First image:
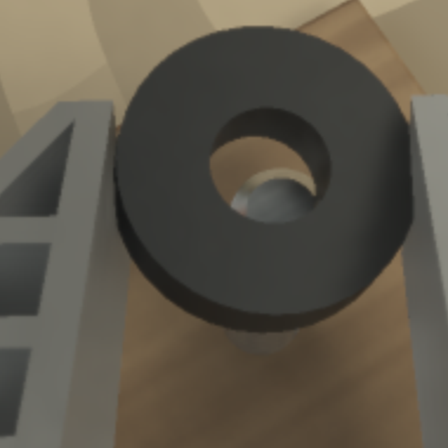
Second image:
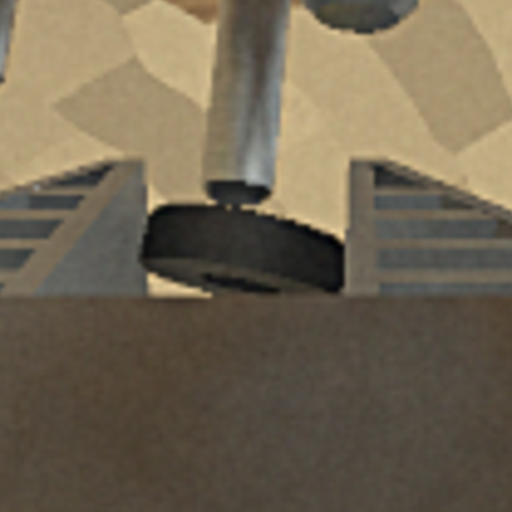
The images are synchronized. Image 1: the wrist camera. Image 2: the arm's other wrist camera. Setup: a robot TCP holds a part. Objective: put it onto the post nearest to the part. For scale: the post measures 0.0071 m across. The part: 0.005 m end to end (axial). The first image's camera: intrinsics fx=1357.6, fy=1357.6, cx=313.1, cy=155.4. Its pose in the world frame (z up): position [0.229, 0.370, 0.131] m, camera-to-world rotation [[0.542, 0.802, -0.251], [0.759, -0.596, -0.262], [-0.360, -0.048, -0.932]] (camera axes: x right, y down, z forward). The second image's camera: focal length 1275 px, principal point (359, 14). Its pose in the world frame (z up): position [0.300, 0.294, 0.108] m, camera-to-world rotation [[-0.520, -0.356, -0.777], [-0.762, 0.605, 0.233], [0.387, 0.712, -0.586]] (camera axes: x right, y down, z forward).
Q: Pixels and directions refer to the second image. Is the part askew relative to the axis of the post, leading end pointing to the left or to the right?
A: Right

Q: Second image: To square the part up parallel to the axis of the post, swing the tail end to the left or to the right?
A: Right

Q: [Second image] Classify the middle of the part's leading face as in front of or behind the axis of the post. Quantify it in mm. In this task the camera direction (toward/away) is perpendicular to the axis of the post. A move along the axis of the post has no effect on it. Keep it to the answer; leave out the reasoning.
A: 0.4 mm behind

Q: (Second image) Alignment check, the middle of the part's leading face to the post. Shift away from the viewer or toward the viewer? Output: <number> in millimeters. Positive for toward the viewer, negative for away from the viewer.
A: +0.4

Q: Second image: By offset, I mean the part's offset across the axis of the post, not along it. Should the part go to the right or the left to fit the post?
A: It should go to the left.
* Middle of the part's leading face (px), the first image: (257, 191)
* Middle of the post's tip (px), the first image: (282, 212)
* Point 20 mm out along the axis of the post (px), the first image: (306, 96)
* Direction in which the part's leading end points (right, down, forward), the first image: [-0.20, 0.36, 0.91]
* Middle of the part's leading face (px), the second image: (252, 231)
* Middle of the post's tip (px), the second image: (235, 200)
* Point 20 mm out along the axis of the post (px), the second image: (212, 422)
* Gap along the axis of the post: 2.7 mm
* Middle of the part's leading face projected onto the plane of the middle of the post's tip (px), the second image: (254, 203)
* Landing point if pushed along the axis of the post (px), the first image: (255, 204)

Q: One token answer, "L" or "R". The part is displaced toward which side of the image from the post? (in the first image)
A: L
